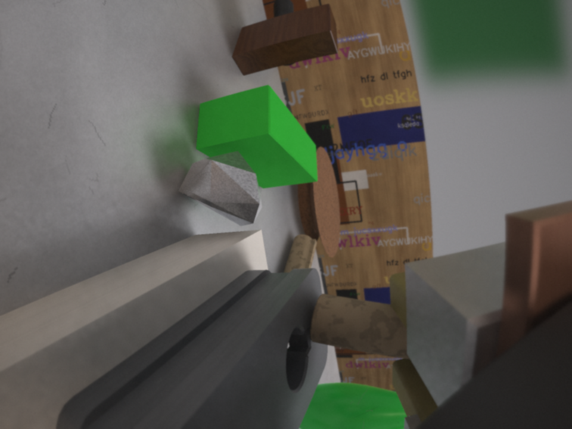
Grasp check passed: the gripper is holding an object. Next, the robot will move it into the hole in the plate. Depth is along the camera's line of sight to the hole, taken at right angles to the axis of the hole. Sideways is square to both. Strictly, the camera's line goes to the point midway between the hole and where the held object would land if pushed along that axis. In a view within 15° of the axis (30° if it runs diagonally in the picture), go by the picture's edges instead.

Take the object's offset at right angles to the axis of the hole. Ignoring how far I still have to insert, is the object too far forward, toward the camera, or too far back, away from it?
It's too far back.
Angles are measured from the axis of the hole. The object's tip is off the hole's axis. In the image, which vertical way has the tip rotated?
Up
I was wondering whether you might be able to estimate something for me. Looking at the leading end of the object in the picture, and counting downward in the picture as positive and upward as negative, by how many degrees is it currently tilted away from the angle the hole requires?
-11°
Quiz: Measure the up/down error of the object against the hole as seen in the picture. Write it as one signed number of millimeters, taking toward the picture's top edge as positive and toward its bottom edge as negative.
+12 mm
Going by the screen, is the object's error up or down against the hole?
The error is up on the screen.
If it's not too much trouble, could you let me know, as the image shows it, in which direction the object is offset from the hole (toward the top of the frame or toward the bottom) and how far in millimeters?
Toward the top of the frame, 12 mm
